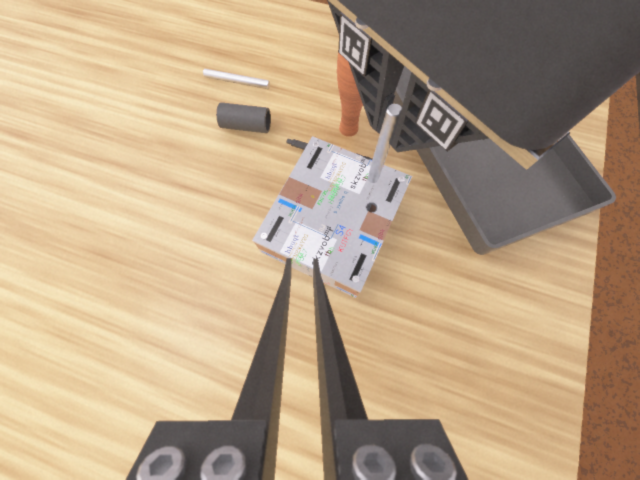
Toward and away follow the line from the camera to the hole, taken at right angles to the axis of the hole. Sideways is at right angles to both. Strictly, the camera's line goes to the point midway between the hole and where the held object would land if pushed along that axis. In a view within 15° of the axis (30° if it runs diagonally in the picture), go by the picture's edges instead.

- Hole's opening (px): (372, 206)
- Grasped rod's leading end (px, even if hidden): (373, 178)
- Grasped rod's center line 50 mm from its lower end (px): (390, 122)
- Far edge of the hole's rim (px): (373, 202)
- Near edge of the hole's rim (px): (370, 211)
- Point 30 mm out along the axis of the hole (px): (380, 183)
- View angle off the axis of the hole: 26°
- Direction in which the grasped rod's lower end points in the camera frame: [0.03, 0.30, 0.95]
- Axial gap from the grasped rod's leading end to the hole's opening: 1.08 cm
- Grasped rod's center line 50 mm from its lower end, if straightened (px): (390, 122)
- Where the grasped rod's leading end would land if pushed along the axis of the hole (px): (370, 186)
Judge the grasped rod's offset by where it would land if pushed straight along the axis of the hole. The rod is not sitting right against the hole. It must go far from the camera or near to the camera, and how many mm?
Near to the camera, by 13.2 mm.
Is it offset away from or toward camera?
Away
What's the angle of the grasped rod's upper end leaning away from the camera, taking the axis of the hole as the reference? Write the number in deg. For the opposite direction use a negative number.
0
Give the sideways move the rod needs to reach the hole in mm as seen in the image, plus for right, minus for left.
+5.2 mm
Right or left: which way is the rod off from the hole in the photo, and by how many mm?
Left, 5.2 mm
